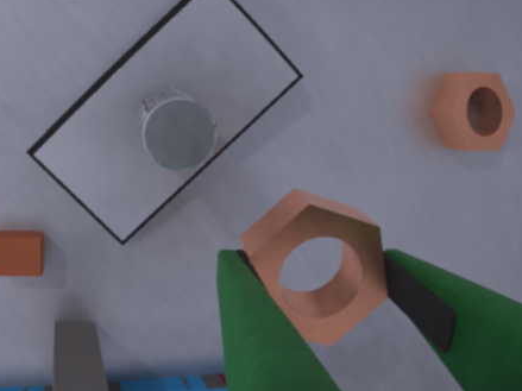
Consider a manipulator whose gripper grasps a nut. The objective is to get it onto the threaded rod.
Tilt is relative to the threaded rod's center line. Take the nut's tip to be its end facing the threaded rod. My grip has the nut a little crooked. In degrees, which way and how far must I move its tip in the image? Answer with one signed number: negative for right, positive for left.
4°

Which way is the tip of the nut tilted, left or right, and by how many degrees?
Right, 4 degrees

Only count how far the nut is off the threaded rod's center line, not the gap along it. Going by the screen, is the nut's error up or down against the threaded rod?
The error is down on the screen.

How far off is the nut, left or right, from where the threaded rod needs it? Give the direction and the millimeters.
33.1 mm right
